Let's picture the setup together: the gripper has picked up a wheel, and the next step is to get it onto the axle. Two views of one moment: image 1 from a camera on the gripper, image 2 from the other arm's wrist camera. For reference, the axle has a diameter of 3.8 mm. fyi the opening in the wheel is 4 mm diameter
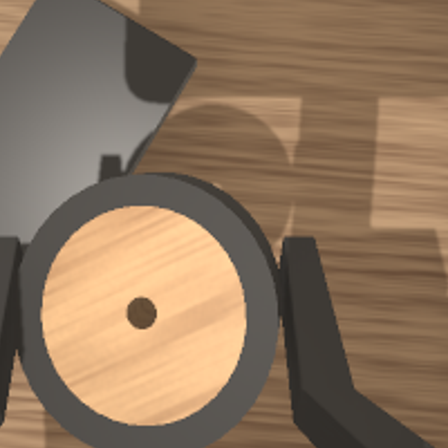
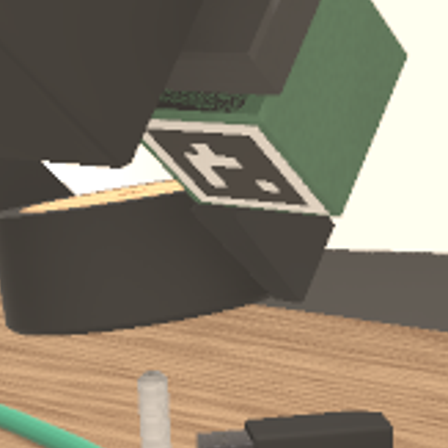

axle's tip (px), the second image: [152, 373]

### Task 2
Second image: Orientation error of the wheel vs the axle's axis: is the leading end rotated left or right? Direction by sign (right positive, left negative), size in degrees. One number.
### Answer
5

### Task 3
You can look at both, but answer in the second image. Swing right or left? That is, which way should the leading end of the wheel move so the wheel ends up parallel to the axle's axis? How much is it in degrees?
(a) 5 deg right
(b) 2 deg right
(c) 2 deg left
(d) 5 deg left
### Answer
d
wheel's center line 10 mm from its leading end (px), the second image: [135, 226]

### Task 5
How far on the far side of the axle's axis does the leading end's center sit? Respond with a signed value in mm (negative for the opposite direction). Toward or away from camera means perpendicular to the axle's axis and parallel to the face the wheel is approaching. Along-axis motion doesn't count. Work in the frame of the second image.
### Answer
0.0

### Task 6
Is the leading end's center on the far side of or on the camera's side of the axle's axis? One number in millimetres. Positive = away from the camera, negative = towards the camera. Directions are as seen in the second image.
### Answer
0.0
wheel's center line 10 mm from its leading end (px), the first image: [148, 306]
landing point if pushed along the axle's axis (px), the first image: [164, 282]
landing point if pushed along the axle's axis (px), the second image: [151, 372]
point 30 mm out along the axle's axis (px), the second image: [138, 128]

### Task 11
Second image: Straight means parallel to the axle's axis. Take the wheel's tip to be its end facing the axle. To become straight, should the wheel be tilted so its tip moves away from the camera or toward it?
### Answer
It should be tilted so its tip moves away from the camera.

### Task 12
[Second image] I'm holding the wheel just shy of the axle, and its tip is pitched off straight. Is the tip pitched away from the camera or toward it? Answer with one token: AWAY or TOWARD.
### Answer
TOWARD
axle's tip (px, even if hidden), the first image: [165, 282]
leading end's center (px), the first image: [162, 293]
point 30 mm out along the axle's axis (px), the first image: [153, 331]
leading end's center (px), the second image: [147, 308]
